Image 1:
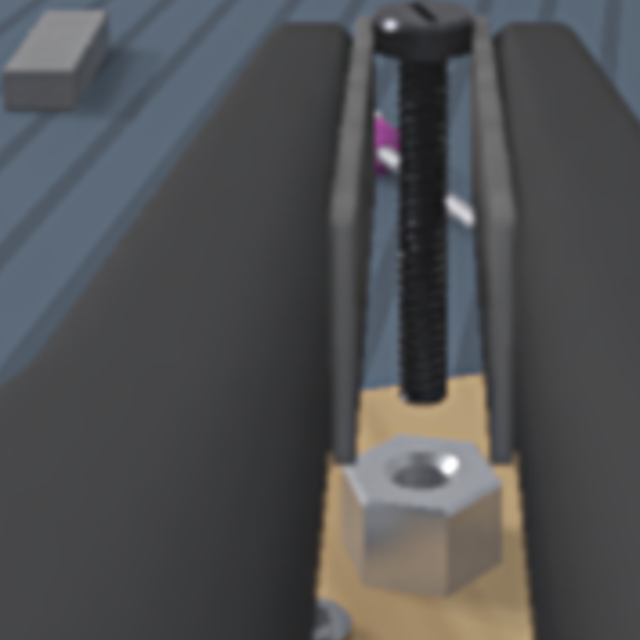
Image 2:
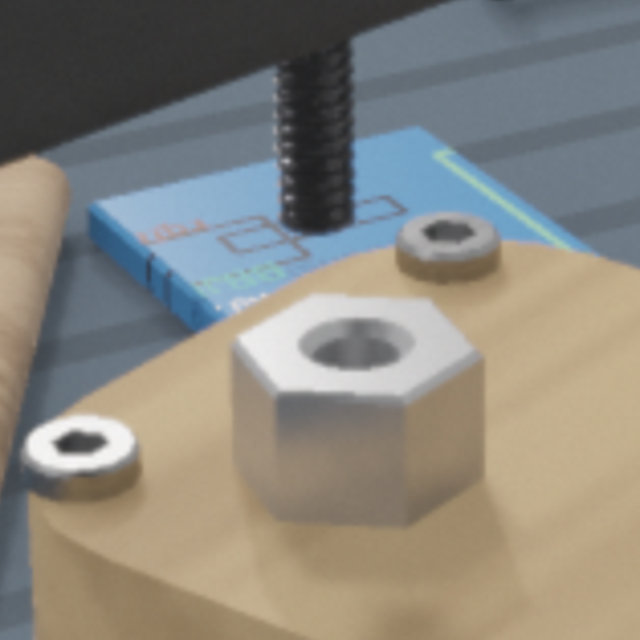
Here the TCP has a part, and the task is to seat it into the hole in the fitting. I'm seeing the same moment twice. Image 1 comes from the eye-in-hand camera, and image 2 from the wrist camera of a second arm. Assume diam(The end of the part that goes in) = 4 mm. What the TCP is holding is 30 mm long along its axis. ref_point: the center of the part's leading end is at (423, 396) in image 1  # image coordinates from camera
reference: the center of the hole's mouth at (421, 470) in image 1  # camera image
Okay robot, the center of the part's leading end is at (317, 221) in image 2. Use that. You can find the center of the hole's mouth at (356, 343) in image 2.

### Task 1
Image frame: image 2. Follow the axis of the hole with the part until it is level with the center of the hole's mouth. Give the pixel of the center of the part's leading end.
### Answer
(319, 356)
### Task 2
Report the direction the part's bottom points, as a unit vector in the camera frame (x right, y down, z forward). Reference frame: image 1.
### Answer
[0.00, 0.97, 0.25]
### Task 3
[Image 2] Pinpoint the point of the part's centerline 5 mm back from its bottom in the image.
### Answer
(315, 128)
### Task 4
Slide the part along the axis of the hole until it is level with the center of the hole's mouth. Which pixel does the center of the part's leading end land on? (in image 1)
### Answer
(423, 485)
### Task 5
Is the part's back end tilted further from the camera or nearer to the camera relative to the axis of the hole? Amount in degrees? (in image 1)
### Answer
0 deg
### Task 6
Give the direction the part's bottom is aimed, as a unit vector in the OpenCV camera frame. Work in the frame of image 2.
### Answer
[0.00, 0.93, 0.36]
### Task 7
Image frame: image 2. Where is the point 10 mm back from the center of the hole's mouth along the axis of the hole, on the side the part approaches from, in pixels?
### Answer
(353, 162)
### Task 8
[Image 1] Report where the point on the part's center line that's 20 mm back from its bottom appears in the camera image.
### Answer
(423, 146)
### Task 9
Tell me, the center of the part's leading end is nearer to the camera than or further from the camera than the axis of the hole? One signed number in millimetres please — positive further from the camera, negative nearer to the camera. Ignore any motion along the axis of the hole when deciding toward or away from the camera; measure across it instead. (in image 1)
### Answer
-2.3
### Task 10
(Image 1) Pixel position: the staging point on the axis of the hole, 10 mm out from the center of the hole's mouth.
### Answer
(421, 352)
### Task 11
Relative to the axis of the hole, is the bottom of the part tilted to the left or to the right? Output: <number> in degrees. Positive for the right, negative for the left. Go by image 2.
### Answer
0
